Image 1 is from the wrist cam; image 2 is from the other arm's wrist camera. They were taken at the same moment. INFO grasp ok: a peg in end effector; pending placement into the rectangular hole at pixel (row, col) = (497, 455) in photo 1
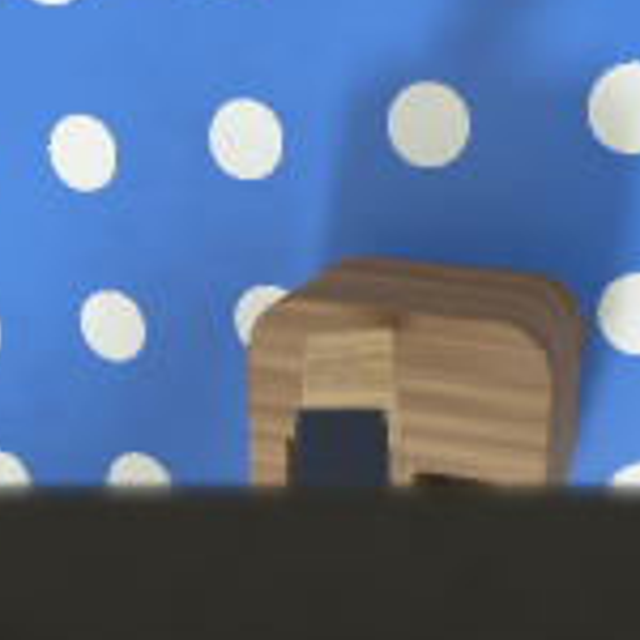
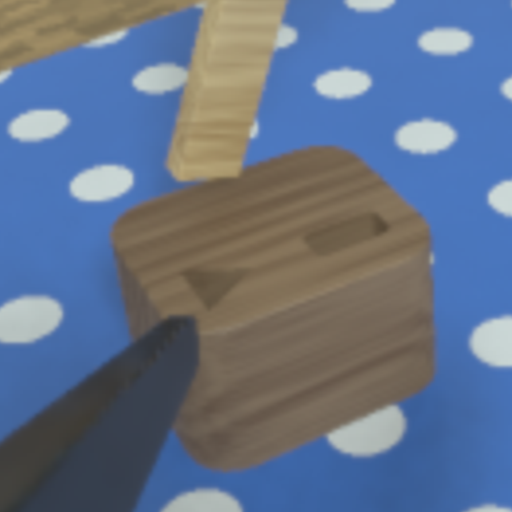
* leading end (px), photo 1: [350, 348]
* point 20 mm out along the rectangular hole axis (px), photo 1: [422, 550]
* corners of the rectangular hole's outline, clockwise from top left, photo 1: [411, 469], [502, 482], [499, 526], [409, 511]
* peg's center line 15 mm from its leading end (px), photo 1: [350, 388]
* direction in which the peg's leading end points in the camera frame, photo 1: [0.00, -0.41, 0.91]
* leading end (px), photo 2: [202, 171]
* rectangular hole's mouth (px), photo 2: [346, 233]
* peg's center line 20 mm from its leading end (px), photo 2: [226, 77]
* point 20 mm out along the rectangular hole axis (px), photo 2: [338, 139]
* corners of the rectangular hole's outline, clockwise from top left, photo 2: [299, 236], [372, 209], [393, 229], [318, 258]
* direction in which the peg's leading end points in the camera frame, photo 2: [-0.30, 0.85, 0.43]
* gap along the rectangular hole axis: 6 mm
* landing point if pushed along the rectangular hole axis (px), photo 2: [206, 196]
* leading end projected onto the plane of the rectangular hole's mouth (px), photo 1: [361, 338]
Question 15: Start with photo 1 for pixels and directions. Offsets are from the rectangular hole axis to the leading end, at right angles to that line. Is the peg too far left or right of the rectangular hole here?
left
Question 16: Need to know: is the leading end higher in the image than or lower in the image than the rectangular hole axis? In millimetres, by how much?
26 mm higher
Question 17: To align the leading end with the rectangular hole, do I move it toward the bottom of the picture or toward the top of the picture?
down
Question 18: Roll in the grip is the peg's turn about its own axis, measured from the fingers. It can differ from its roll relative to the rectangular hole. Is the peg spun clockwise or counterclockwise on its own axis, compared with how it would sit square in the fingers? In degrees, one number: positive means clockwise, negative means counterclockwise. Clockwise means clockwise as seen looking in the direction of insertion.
-4
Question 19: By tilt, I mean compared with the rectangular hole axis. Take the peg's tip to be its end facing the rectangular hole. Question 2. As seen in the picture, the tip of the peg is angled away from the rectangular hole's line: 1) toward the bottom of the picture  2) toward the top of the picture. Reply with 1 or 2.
2
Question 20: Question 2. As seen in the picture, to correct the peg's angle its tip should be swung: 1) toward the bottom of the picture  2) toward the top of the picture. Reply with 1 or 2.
1
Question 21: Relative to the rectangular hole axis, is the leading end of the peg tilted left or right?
left
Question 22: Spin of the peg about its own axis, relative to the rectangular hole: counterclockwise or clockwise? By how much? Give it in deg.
4° counterclockwise
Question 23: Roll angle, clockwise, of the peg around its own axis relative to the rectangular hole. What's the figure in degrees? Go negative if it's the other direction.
-4
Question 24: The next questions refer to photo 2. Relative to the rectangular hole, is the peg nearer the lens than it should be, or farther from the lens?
Farther
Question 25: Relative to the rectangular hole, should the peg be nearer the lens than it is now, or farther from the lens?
Nearer
